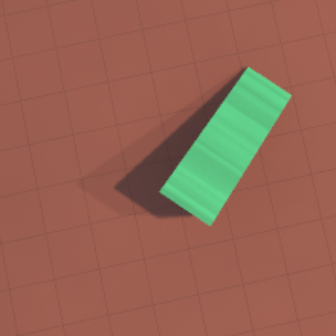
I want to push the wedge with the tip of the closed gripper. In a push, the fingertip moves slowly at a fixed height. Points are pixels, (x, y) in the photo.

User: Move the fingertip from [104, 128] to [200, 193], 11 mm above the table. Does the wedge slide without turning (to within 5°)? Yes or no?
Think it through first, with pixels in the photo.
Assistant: In the photo, it goes mostly right.
The center of mass is at [218, 158].
The push's line passes below the center of mass.
Pushing right, below the center of mass, turns it counterclockwise.
Answer: No
